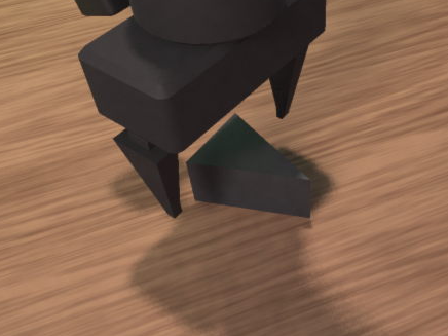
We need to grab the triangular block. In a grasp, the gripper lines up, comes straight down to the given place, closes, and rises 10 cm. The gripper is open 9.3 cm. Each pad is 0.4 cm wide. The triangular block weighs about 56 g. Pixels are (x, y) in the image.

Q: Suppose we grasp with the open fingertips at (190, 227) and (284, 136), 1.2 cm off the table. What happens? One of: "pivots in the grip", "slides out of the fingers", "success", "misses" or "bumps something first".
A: success
